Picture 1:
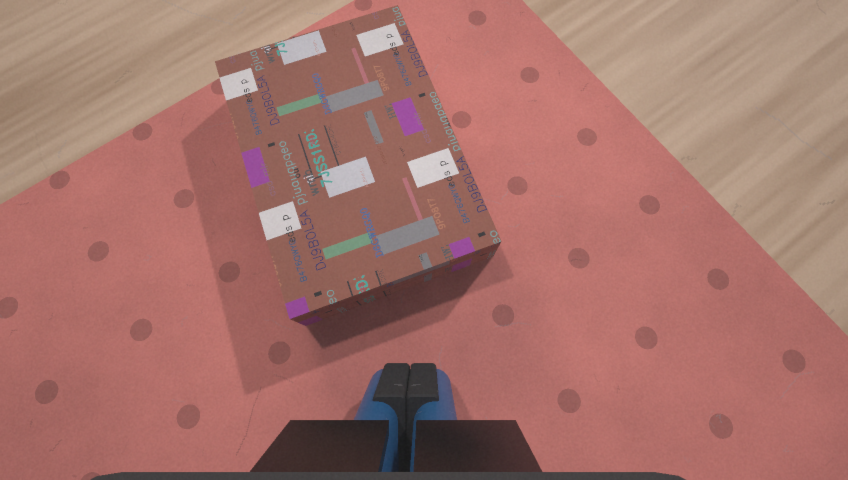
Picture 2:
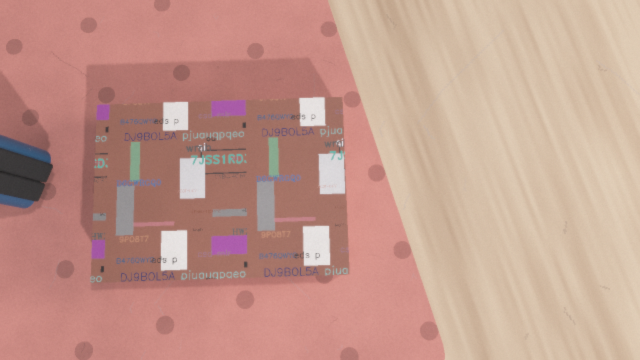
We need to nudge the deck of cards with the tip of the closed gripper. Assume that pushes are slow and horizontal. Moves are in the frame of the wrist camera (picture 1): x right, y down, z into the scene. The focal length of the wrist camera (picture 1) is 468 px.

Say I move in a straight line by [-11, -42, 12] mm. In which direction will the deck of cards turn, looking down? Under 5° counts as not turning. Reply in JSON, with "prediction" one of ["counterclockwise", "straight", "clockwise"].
{"prediction": "straight"}
